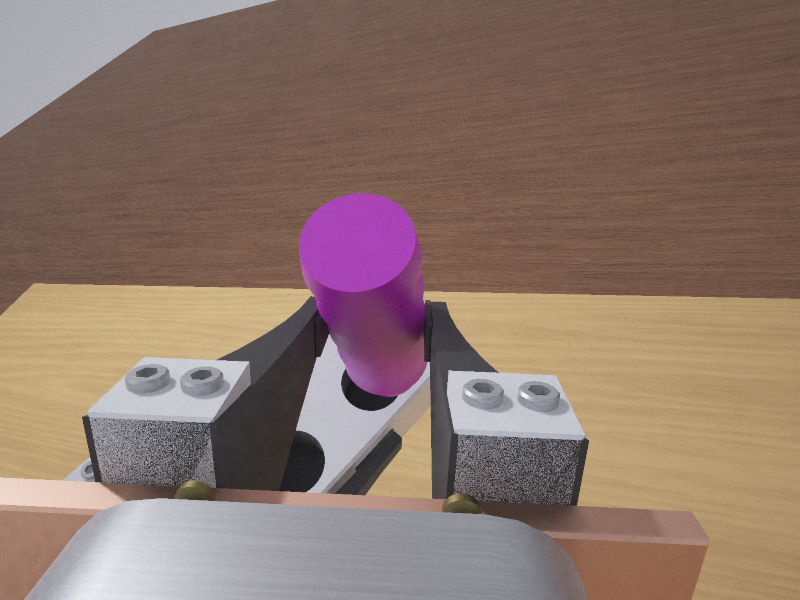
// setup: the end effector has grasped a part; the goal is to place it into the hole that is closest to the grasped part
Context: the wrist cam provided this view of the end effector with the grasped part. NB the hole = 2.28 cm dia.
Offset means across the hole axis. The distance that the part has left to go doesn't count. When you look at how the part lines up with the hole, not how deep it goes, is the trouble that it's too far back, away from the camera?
No
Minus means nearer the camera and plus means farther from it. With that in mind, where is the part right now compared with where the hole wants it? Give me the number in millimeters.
-0.6 mm
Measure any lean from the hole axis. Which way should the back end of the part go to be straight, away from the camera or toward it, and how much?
Away from the camera, 3 degrees.
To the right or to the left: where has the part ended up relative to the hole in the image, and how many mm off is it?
To the right, 7.1 mm
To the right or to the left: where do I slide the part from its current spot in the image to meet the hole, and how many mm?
To the left, 7.1 mm
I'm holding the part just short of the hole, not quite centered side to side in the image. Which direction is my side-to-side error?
Rightward.
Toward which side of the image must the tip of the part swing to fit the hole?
Left
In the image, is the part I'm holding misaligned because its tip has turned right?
Yes
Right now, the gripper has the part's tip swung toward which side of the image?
Right
